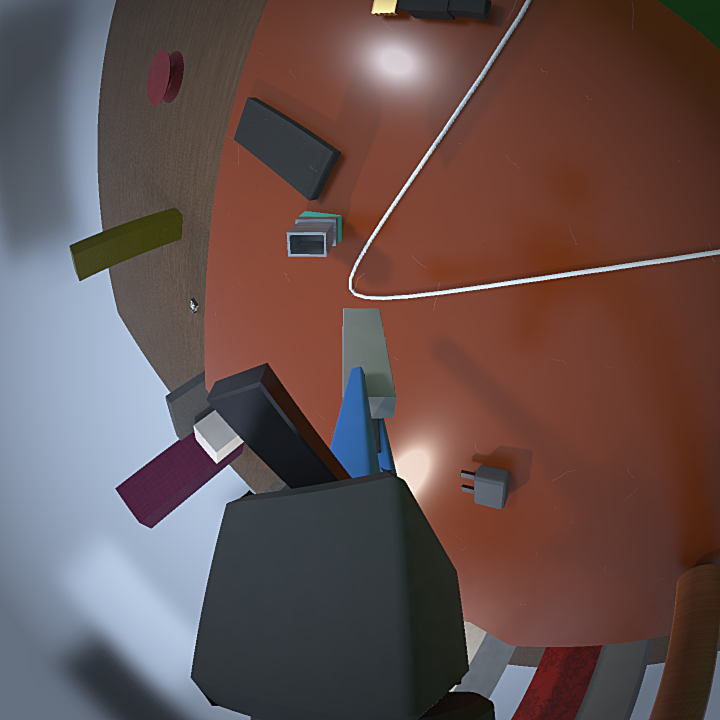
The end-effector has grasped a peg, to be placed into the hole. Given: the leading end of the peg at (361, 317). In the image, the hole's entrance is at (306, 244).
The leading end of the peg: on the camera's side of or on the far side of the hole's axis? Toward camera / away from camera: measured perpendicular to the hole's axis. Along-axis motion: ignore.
far side
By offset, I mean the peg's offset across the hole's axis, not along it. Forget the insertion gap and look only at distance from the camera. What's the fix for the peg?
Move it toward the camera.
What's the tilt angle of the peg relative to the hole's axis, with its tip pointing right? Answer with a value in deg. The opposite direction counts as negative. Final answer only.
-5
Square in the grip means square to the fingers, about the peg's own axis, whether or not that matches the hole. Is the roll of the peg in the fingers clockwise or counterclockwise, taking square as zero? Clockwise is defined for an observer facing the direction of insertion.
clockwise
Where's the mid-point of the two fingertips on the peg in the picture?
(366, 388)
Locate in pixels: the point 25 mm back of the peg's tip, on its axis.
(362, 339)
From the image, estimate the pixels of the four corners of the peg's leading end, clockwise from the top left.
(342, 308), (379, 308), (378, 326), (342, 326)
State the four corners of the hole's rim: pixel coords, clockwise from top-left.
(289, 235), (323, 235), (324, 254), (290, 254)
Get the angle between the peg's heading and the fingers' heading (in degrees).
2
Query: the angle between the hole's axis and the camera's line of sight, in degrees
20
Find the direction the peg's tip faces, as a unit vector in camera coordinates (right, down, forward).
[-0.04, -0.60, 0.80]
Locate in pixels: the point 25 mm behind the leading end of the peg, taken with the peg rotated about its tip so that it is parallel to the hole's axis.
(359, 339)
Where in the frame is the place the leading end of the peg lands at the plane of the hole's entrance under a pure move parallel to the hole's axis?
(362, 298)
